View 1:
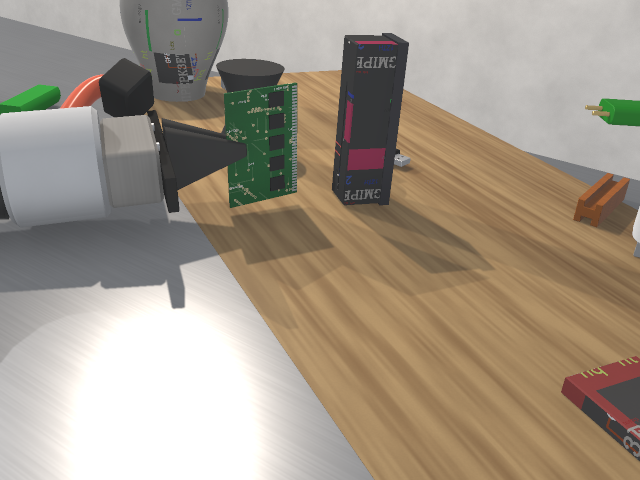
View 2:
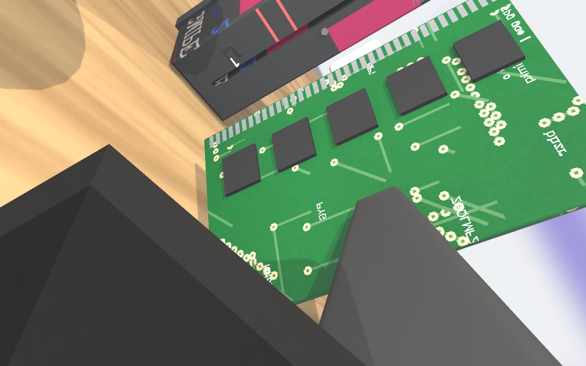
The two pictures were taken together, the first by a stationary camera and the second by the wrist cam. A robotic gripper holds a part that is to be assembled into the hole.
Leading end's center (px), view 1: (296, 139)
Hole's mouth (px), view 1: (342, 137)
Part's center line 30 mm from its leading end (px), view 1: (254, 147)
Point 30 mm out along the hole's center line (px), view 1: (298, 139)
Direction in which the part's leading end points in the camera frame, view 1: [0.85, -0.24, 0.46]
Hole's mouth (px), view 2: (318, 20)
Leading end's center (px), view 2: (333, 73)
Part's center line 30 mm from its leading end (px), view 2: (365, 179)
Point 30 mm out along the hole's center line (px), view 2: (333, 71)
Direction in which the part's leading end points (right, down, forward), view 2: [-0.15, -0.82, 0.55]
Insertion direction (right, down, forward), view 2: [-0.07, -0.67, 0.74]
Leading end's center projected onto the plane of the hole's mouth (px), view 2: (318, 20)
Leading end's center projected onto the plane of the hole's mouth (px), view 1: (342, 137)

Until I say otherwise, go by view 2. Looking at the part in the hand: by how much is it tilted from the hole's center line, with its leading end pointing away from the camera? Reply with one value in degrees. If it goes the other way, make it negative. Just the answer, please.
-15

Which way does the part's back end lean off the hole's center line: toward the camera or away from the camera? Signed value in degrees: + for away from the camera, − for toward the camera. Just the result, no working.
15

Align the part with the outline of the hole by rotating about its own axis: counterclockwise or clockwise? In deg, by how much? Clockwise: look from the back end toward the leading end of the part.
0°
